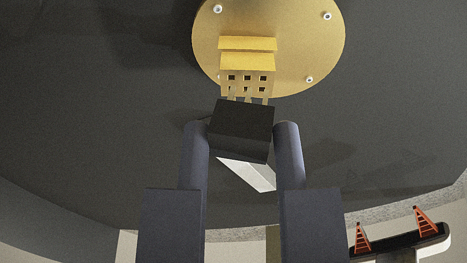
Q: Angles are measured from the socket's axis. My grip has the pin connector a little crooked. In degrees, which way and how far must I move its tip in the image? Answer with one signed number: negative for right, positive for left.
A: 9°
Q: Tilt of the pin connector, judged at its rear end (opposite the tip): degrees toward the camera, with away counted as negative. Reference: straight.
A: 4°
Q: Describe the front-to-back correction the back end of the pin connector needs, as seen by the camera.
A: Leaning away from the camera
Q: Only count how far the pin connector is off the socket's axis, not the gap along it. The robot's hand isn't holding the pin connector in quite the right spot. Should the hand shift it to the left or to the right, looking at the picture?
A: It should shift it to the left.
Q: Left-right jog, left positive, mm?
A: 1.2 mm
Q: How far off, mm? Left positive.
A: -1.2 mm
